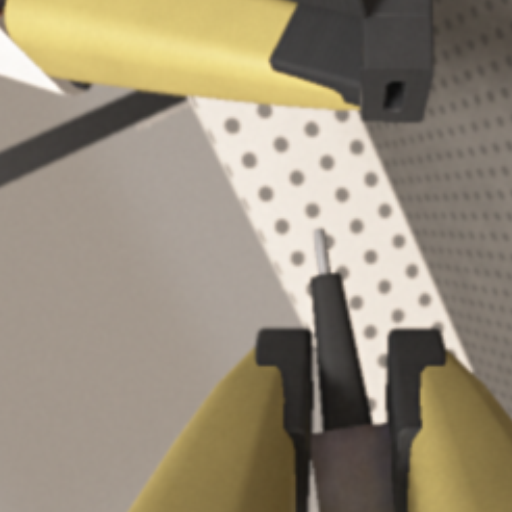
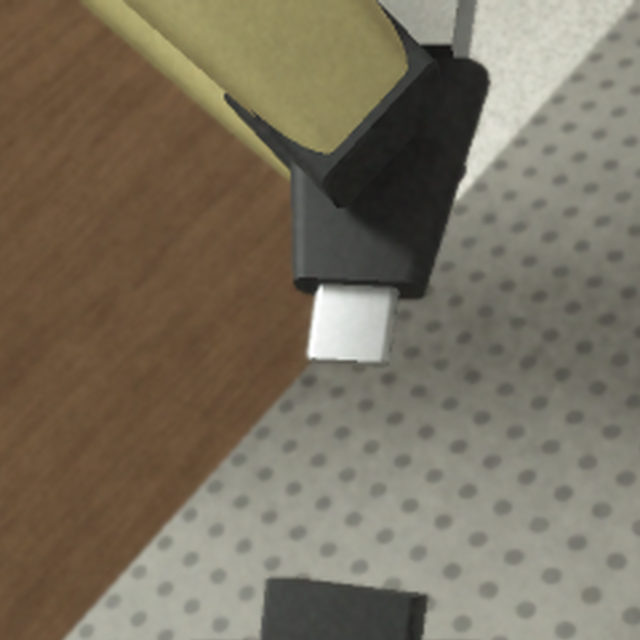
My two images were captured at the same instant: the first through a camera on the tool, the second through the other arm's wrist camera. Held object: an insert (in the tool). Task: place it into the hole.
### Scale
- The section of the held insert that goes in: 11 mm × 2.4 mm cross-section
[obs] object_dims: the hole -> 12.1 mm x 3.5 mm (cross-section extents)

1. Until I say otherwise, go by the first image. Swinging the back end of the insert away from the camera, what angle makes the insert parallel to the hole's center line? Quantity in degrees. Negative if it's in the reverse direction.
0
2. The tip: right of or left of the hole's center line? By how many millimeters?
Left, 15.0 mm
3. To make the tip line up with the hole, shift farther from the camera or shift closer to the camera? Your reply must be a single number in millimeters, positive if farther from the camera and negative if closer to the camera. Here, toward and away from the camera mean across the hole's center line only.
+0.6
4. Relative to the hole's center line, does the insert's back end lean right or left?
Right
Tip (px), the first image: (319, 237)
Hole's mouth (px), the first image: (395, 97)
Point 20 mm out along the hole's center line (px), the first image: (396, 191)
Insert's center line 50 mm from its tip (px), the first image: (357, 498)
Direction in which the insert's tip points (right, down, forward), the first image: [-0.15, -0.97, 0.19]
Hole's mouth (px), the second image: (348, 586)
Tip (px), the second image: (347, 362)
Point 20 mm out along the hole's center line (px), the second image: (364, 449)
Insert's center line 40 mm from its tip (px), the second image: (390, 63)
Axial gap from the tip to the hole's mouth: 29.5 mm
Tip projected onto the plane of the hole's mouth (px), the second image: (322, 588)
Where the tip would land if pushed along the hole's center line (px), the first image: (320, 96)
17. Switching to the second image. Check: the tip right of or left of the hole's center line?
Left
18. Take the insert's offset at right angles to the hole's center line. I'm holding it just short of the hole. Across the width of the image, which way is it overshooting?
To the left.
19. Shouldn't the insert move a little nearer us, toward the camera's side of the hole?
No
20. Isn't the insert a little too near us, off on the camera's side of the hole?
Yes
